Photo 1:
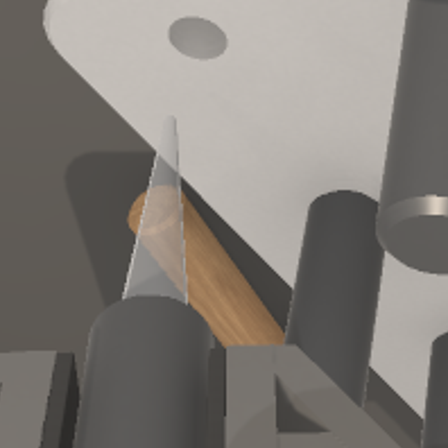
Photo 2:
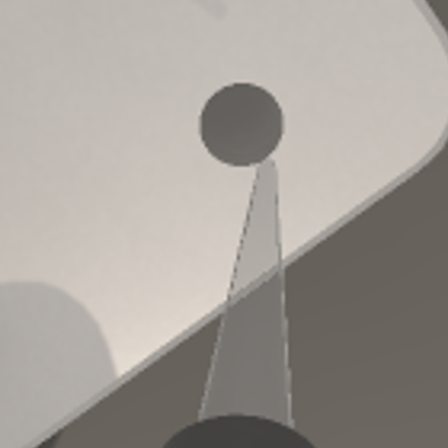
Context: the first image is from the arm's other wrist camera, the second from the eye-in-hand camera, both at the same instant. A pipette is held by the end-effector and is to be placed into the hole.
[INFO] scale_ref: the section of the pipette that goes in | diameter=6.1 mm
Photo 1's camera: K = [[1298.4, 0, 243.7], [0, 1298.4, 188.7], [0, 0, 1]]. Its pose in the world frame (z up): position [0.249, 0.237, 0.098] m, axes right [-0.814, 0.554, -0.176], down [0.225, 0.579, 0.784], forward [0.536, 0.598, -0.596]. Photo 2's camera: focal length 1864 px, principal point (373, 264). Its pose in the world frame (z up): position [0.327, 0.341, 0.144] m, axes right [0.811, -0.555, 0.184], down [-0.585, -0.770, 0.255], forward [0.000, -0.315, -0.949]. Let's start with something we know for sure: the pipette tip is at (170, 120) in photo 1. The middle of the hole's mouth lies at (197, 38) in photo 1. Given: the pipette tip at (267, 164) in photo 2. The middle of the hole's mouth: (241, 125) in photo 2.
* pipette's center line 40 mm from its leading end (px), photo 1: (147, 387)
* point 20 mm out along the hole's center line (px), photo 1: (158, 182)
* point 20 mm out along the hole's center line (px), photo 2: (276, 179)
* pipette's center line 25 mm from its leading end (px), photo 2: (249, 377)
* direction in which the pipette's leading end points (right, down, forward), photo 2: [0.00, -0.56, 0.83]
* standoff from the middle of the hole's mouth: 12.4 mm
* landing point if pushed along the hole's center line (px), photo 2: (246, 132)
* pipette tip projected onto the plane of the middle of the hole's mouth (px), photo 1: (194, 34)

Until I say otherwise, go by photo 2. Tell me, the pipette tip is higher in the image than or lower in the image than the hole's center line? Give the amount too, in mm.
lower, 0.6 mm

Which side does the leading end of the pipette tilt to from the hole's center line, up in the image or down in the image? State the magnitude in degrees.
up, 18.9 degrees

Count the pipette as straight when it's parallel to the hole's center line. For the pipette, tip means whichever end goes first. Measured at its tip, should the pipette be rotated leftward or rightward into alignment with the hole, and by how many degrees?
Leftward, 9.8°

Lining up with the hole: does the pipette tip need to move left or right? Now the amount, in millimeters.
left, 0.4 mm
